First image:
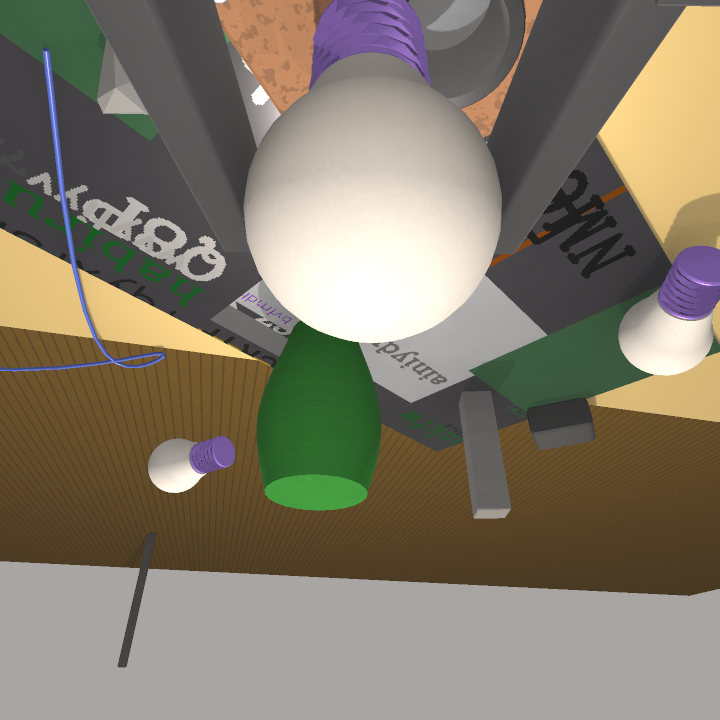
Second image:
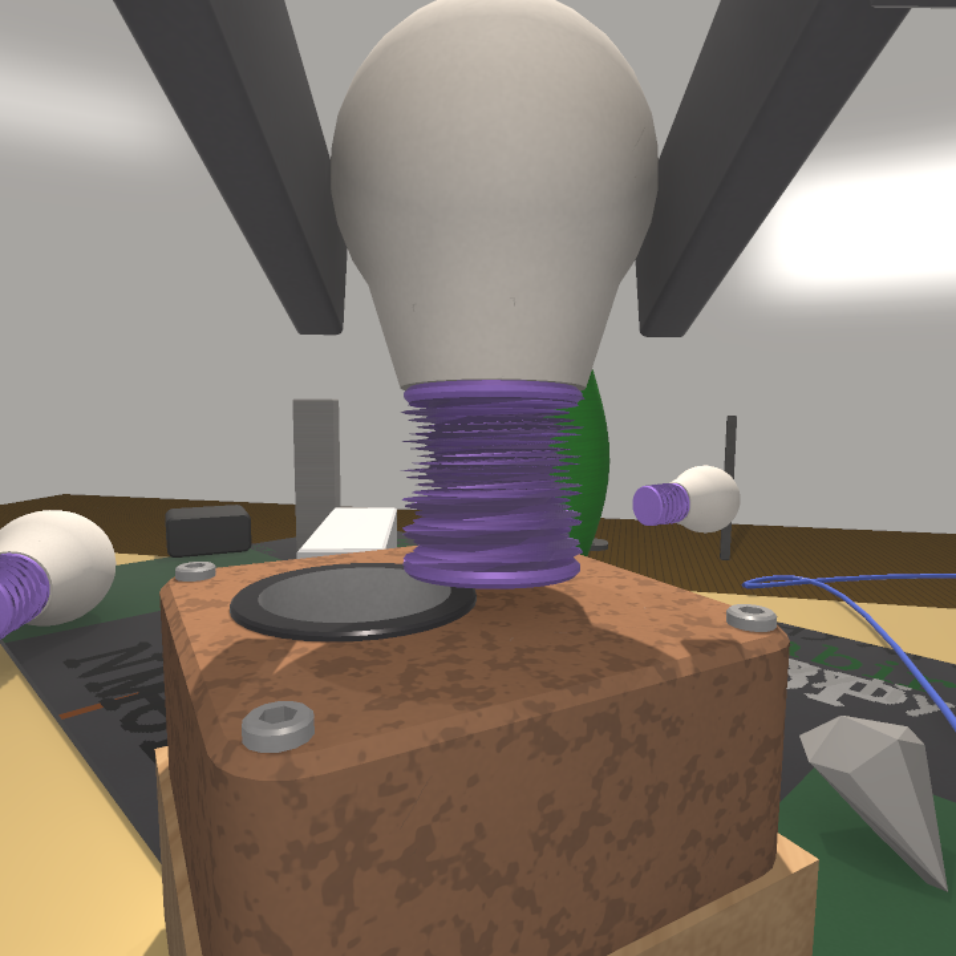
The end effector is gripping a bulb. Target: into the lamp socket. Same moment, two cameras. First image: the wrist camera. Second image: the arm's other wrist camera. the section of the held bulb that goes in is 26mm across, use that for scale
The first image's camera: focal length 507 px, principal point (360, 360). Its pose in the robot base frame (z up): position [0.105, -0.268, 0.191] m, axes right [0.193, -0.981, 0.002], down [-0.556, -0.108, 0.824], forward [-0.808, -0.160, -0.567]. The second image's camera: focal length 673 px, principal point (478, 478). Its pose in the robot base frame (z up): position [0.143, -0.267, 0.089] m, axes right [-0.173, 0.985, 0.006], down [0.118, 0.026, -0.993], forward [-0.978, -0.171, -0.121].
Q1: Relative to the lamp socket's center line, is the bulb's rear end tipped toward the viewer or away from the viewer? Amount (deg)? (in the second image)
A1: Away, 5°
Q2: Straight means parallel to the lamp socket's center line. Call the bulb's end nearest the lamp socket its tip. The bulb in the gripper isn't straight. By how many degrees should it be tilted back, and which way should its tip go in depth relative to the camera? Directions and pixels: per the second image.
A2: 5°, tip away from the camera
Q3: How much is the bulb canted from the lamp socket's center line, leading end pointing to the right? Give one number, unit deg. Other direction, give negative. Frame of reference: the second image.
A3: 0
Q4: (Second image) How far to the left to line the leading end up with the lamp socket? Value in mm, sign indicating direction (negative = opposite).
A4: 19.2
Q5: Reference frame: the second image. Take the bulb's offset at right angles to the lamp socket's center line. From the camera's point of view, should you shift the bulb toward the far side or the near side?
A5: The far side
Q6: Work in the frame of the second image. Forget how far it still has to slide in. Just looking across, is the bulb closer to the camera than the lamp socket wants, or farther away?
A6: closer
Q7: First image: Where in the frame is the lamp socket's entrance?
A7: (450, 42)
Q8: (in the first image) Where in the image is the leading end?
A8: (368, 45)
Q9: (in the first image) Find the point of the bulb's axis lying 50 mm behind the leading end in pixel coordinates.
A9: (371, 200)
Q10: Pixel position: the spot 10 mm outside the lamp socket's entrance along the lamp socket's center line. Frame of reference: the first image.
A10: (455, 62)
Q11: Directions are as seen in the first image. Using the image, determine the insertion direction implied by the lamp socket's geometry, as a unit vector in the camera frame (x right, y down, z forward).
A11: [0.00, -0.82, 0.57]
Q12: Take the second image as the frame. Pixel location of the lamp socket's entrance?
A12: (356, 591)
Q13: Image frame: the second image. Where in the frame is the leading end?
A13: (491, 572)
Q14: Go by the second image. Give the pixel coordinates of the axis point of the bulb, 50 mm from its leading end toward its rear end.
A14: (493, 216)
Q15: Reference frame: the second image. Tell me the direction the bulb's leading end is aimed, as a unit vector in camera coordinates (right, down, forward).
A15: [0.00, 1.00, 0.04]
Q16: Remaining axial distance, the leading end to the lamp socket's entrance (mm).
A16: 2.9 mm
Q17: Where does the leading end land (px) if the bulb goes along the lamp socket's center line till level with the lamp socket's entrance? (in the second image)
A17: (491, 592)
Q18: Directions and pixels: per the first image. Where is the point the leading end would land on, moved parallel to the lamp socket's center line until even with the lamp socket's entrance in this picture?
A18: (368, 39)
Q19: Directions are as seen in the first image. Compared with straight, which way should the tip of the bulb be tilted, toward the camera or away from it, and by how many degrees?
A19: Away from the camera, 5°
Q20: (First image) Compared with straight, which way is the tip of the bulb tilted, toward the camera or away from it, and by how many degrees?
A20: Toward the camera, 5°
